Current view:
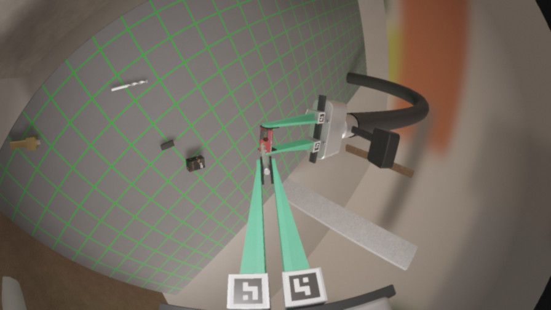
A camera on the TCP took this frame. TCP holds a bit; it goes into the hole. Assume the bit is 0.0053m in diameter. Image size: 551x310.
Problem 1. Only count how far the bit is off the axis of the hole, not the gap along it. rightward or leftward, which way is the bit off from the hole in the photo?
leftward

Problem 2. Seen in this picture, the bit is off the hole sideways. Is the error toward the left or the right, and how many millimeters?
Toward the left, 4 mm

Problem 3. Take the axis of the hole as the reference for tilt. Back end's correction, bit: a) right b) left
b

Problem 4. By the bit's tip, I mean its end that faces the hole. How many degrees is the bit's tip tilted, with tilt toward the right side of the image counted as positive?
-2°

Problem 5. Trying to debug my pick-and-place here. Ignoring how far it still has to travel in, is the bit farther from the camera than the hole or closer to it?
Farther

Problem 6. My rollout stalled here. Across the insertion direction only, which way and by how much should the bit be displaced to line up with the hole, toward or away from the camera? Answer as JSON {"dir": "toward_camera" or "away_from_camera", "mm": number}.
{"dir": "toward_camera", "mm": 4}

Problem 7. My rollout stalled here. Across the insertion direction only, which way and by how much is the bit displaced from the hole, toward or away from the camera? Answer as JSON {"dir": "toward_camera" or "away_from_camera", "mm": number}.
{"dir": "away_from_camera", "mm": 4}
